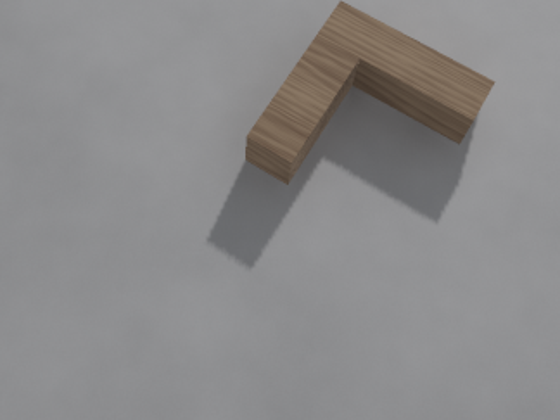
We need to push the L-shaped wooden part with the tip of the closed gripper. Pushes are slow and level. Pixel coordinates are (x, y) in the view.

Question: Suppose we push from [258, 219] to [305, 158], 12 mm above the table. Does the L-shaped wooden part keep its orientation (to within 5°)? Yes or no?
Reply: Yes
